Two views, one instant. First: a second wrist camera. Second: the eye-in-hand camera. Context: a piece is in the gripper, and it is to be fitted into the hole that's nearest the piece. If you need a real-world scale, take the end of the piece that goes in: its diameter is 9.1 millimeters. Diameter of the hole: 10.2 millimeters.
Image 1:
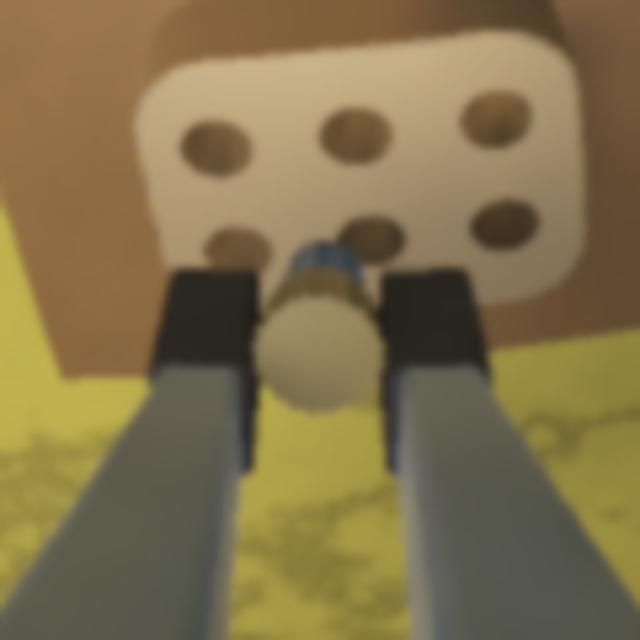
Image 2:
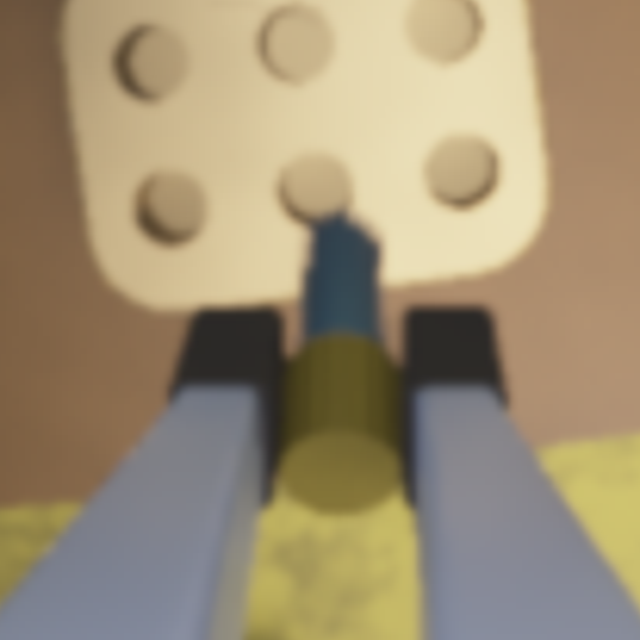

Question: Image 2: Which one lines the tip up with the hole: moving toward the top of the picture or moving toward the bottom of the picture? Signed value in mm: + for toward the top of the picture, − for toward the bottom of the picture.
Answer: +2
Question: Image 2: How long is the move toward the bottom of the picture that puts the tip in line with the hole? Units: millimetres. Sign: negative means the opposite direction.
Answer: -2
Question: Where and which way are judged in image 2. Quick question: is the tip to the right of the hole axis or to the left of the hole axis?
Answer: Right
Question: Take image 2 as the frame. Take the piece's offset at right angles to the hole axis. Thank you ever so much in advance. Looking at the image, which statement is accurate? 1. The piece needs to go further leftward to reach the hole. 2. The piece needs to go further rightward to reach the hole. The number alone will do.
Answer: 1
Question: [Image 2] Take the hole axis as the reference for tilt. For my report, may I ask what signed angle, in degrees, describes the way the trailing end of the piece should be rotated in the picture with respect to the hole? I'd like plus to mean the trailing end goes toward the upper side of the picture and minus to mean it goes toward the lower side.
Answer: +30°
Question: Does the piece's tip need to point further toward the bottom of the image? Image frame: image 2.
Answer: Yes
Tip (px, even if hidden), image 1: (324, 276)
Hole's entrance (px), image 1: (356, 136)
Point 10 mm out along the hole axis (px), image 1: (357, 180)
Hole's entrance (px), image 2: (315, 190)
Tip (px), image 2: (342, 239)
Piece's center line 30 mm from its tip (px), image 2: (341, 433)
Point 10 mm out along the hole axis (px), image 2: (312, 198)
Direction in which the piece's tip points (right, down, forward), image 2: [-0.02, -0.56, 0.83]
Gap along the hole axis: 32 mm
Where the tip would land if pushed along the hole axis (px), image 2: (347, 208)
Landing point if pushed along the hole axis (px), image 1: (325, 123)
